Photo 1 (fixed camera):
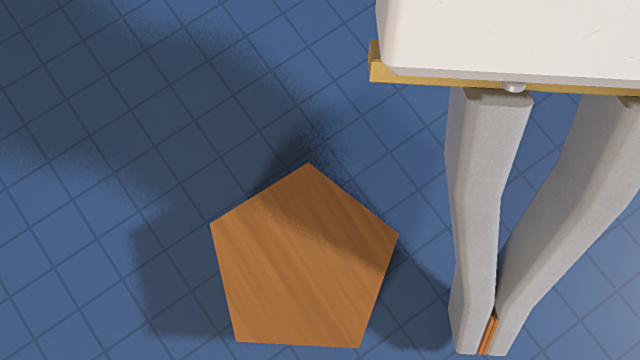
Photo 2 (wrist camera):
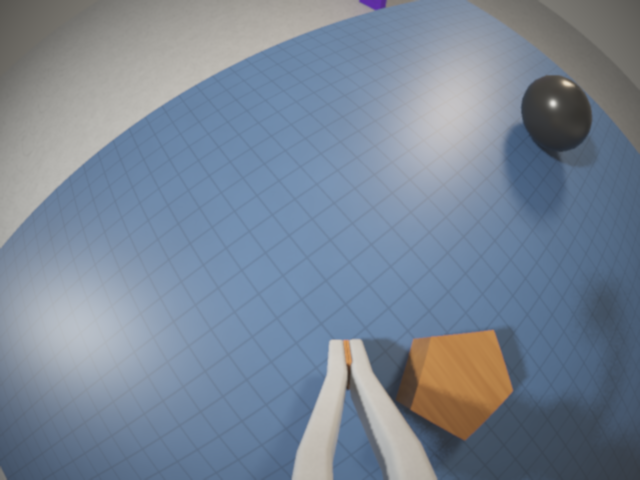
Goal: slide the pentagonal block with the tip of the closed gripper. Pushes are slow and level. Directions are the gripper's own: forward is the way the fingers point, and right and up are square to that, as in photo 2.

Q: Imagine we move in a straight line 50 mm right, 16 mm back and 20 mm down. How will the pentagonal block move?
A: It slides, and turns counterclockwise by about 35° (seen from above).
